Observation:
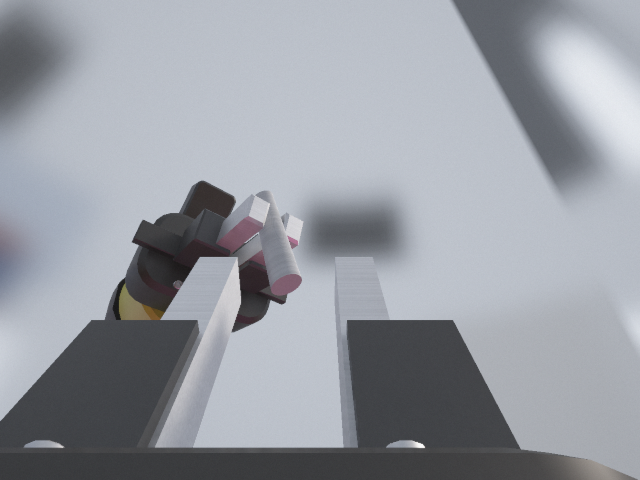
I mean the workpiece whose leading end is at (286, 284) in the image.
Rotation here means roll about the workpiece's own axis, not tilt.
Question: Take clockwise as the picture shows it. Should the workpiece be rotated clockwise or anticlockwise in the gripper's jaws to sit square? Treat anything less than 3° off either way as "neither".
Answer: Anticlockwise
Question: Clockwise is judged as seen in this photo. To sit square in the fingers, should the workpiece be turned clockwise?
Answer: No
